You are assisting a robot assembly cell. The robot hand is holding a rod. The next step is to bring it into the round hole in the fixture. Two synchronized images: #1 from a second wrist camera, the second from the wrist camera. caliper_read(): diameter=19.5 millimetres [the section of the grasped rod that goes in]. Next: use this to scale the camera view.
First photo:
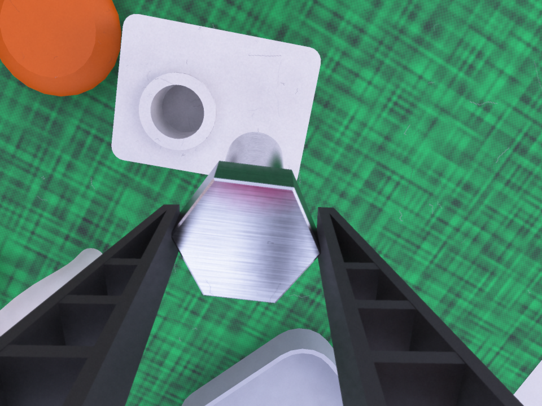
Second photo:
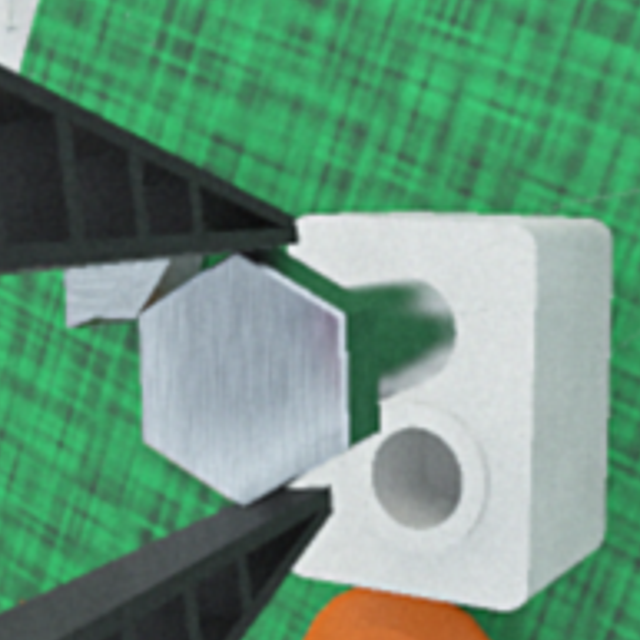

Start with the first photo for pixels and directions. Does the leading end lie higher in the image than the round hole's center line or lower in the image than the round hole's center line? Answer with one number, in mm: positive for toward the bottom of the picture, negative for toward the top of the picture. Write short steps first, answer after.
Leading end at [254, 159], round hole at [177, 112]
Gap along the axis ≈ 22.8 mm
Pushed straight in, it lands at [255, 149]
Its miss has a component of 37.2 px toward the bottom of the picture
Scale that way ≈ 2.59 px/mm
Offset = 37.2 / 2.59 = 14.4 mm
Answer: +14.4
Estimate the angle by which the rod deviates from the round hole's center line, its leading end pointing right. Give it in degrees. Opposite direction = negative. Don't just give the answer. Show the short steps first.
Leading end at [254, 159]
50 mm back along its center line: [248, 221]
If it were straight, that would be at [252, 195]
The difference has a component of 3.9 px left
At about 4.07 px/mm, that's 3.9 / 4.07 = 1.0 mm
Its back end leans asin(1.0 / 50) = 1° that way, so its leading end points right
Answer: +1
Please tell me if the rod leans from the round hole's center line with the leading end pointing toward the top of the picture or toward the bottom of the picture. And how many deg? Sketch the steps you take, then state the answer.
Leading end at [254, 159]
50 mm back along its center line: [248, 221]
If it were straight, that would be at [252, 195]
The difference has a component of 26.0 px toward the bottom of the picture
At about 3.9 px/mm, that's 26.0 / 3.9 = 6.7 mm
Its back end leans asin(6.7 / 50) = 8° that way, so its leading end points toward the top of the picture
Answer: Up, 8°
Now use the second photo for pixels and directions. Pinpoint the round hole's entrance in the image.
[416, 478]
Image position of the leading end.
[404, 331]
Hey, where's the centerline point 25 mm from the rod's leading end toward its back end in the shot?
[350, 347]
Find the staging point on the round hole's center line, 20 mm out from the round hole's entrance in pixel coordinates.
[365, 500]
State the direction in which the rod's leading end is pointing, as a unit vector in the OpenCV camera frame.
[0.28, -0.03, 0.96]
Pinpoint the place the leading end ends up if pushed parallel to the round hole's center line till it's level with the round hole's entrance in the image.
[460, 319]
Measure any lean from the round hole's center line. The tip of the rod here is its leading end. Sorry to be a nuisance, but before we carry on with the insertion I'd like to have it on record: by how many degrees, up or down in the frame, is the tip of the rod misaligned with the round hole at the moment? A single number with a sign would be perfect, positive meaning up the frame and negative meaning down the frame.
+3°
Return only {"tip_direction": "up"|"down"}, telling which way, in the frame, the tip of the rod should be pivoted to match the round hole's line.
{"tip_direction": "down"}
